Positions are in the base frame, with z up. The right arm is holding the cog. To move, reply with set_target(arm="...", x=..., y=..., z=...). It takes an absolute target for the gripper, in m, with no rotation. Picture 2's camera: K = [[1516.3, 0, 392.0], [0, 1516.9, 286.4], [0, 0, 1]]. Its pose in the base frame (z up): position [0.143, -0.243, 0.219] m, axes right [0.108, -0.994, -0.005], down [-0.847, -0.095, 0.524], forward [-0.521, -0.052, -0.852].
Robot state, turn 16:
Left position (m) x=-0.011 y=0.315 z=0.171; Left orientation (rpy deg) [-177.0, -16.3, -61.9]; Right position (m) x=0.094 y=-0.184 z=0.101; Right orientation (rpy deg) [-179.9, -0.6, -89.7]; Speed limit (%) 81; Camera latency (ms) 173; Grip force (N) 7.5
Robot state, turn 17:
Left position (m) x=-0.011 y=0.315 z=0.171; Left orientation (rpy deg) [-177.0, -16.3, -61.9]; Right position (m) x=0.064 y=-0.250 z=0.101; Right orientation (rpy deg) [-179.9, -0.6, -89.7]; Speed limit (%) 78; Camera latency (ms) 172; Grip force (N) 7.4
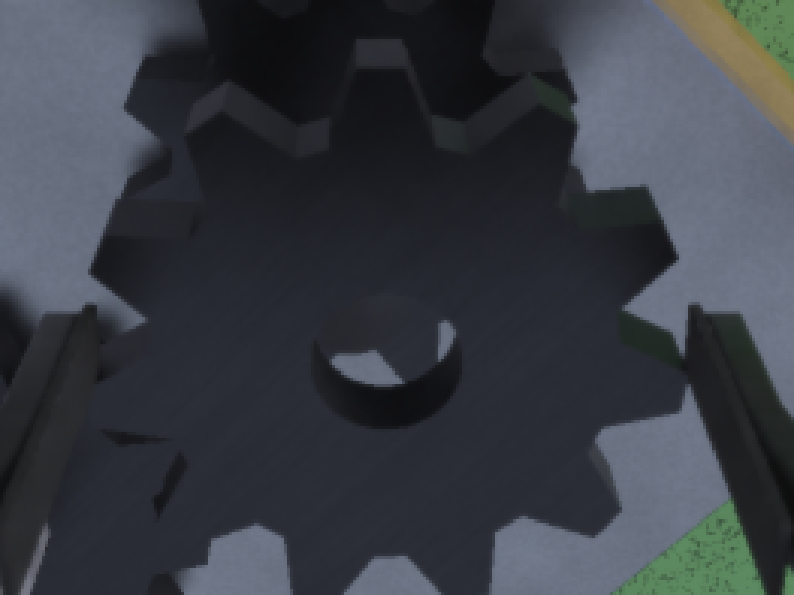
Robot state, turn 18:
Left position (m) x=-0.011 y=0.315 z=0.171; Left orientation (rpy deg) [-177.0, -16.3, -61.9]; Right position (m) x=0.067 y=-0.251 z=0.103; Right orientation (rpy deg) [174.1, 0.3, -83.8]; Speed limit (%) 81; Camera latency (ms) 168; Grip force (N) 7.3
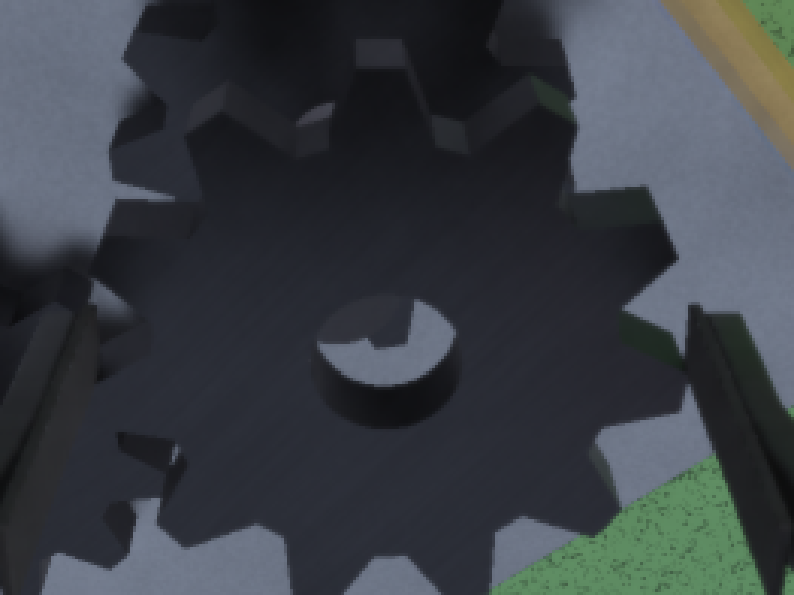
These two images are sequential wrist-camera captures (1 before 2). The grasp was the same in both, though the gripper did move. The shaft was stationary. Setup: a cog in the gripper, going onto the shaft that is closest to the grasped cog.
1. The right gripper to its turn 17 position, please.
set_target(arm="right", x=0.064, y=-0.250, z=0.101)
